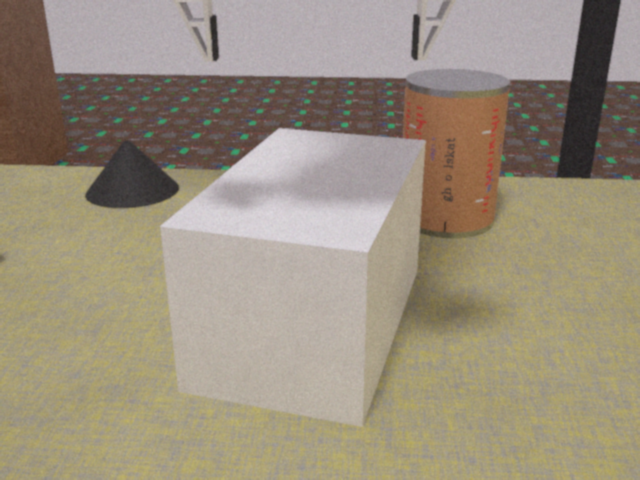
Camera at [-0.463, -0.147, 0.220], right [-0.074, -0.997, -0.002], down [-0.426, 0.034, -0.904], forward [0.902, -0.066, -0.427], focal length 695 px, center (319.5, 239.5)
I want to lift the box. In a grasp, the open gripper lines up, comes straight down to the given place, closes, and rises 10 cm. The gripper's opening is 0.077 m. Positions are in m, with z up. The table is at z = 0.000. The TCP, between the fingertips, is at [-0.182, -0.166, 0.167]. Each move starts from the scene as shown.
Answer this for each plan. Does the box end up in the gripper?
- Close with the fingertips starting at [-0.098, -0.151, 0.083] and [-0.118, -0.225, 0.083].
No
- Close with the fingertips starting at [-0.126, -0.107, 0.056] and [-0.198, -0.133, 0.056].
No
